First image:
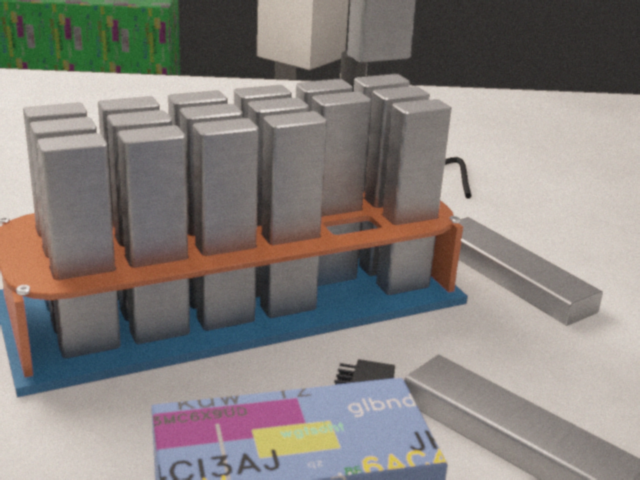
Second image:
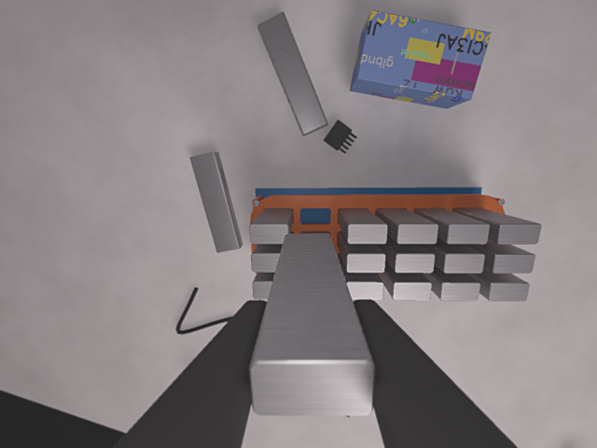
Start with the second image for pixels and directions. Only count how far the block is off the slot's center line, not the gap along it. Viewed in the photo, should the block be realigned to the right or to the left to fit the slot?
Right
